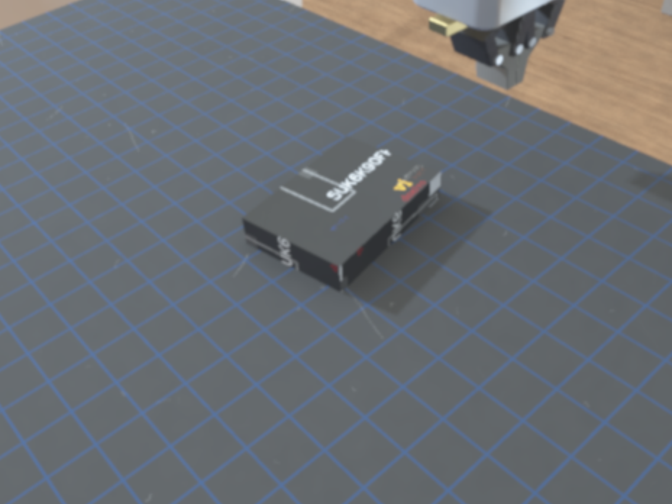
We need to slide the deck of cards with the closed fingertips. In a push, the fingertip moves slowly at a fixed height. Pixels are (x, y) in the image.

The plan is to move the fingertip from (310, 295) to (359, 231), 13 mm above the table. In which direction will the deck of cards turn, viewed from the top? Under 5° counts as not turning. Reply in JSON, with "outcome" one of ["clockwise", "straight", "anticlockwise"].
{"outcome": "anticlockwise"}
